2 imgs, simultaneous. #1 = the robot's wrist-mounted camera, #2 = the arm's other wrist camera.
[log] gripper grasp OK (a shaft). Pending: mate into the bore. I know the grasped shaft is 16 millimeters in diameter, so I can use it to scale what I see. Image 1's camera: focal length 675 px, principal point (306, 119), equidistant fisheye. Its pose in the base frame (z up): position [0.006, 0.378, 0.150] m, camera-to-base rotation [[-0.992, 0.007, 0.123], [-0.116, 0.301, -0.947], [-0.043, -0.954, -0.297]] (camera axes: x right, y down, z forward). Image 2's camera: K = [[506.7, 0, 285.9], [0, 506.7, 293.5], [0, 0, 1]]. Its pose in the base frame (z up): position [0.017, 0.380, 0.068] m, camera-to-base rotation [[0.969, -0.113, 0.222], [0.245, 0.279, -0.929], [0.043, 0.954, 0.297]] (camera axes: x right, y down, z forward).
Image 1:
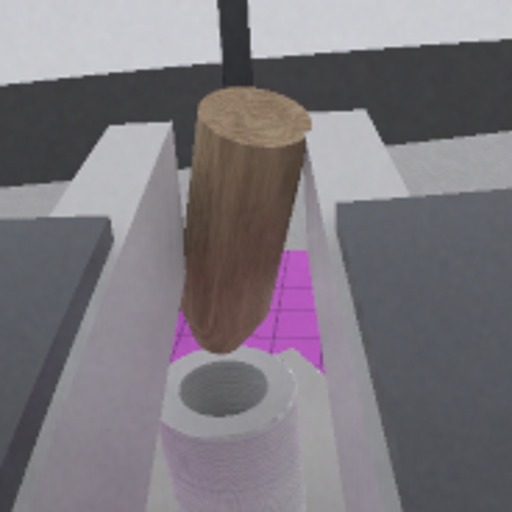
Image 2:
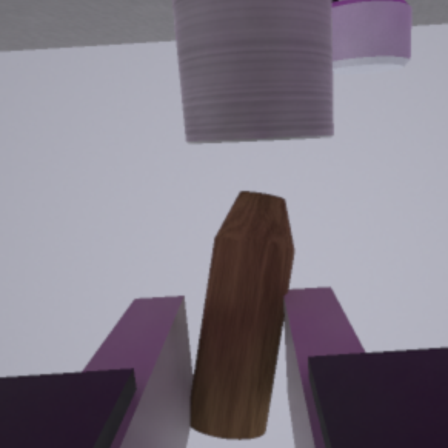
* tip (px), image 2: (262, 196)
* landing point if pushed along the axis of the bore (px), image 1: (224, 379)
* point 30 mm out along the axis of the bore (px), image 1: (204, 245)
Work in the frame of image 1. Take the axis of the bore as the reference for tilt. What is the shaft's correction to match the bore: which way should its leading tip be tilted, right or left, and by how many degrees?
Right, 11 degrees
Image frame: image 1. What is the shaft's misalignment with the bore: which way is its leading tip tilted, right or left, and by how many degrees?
Left, 11 degrees
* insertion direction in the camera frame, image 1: [0.04, 0.95, 0.30]
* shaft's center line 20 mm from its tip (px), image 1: (231, 254)
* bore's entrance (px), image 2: (260, 140)
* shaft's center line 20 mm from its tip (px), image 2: (246, 297)
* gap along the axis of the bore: 10 mm
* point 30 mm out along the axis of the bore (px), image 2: (268, 295)
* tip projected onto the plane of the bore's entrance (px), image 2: (259, 140)
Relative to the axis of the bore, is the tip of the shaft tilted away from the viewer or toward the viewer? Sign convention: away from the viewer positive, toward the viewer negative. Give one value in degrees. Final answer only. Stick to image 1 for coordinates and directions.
15
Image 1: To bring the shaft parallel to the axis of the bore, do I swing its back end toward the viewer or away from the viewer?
away
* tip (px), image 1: (218, 335)
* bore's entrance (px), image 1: (223, 387)
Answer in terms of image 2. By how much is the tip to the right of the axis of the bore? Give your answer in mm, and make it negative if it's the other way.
0
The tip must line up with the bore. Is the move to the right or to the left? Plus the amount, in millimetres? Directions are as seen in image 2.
0 mm
